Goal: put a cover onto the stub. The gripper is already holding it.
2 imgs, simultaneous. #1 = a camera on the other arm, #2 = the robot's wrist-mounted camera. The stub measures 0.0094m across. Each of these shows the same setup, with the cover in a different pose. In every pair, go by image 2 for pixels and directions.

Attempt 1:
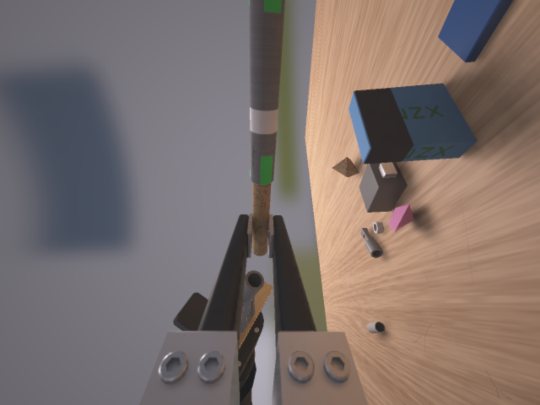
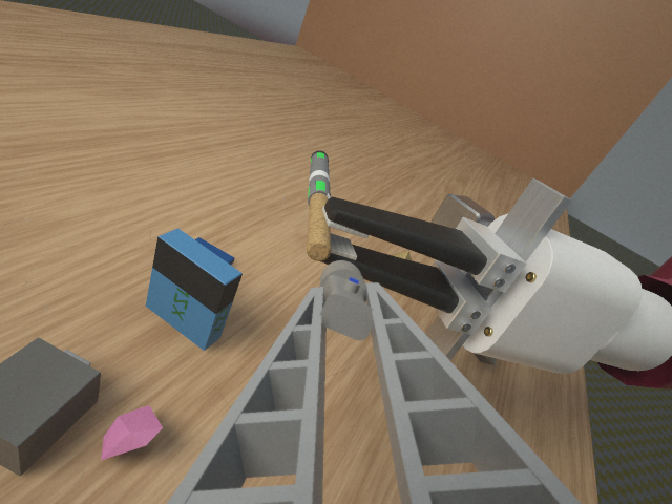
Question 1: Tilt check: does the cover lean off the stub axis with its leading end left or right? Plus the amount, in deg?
0 degrees
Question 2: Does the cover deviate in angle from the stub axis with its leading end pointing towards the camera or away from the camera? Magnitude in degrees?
21 degrees away
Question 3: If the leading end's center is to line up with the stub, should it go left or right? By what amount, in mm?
7.5 mm left
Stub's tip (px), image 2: (318, 251)
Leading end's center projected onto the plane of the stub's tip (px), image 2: (338, 251)

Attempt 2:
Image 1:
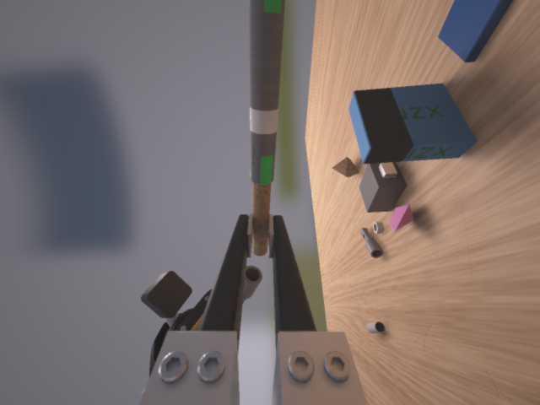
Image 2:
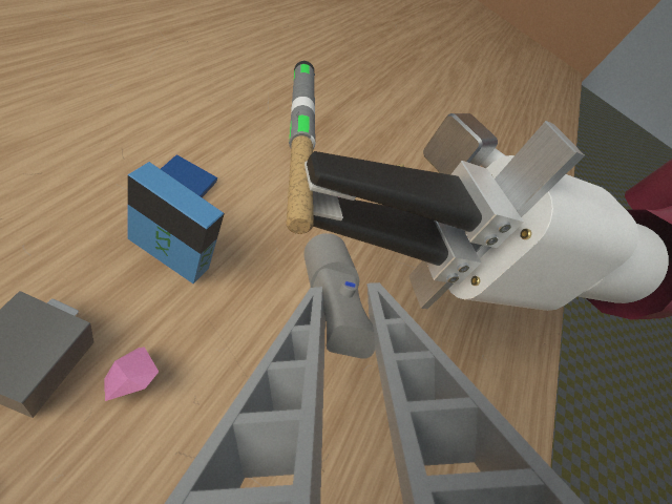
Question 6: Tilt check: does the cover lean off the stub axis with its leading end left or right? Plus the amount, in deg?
7 degrees left
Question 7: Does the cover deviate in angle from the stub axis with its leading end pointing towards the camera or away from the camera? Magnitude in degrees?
18 degrees away
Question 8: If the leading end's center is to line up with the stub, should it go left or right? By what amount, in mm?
8.5 mm left
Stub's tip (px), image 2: (299, 226)
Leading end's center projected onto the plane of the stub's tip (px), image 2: (324, 223)
